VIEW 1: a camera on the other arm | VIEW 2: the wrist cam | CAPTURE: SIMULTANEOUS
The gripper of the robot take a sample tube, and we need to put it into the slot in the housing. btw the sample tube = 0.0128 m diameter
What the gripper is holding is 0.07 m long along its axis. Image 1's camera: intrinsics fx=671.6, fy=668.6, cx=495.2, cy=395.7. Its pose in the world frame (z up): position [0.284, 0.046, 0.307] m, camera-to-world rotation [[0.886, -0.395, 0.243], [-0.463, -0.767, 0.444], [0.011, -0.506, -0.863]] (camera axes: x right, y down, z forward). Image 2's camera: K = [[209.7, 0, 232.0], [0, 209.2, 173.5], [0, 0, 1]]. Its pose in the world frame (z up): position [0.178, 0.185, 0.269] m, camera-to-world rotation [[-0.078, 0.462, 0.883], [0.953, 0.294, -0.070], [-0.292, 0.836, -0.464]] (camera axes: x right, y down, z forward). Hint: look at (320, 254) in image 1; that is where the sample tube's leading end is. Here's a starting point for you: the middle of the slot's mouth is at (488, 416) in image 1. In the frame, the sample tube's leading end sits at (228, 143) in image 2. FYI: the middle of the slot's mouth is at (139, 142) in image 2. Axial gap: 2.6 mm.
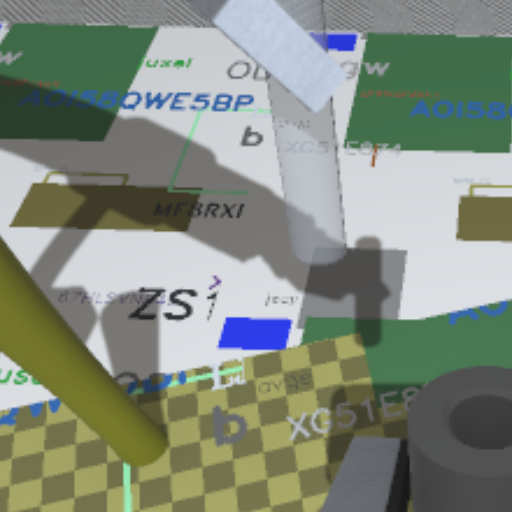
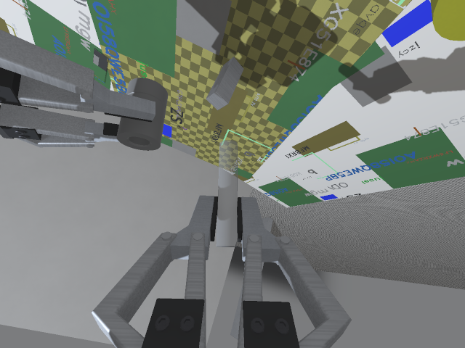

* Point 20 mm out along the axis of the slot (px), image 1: (492, 329)
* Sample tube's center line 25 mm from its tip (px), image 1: (307, 152)
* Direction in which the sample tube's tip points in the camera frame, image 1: [-0.05, 0.77, 0.63]
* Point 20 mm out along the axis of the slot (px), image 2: (134, 167)
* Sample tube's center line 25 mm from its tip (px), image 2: (228, 177)
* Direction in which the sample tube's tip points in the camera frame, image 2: [0.01, -0.96, 0.28]
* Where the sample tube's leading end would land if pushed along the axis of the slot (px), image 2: (228, 140)
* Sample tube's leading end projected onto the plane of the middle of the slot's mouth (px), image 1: (321, 263)

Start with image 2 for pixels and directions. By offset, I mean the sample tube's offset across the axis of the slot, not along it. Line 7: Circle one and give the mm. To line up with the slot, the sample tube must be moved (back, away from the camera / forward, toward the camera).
Back, away from the camera, 25.9 mm

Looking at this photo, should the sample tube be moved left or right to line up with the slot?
It should be moved left.

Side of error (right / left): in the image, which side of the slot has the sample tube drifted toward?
Right

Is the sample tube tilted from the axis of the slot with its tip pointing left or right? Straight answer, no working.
Left

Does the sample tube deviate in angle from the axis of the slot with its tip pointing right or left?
Left

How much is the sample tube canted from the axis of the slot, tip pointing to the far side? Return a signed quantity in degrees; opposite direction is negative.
-1.4

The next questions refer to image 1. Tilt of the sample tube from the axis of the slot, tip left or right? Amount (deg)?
1.2° left
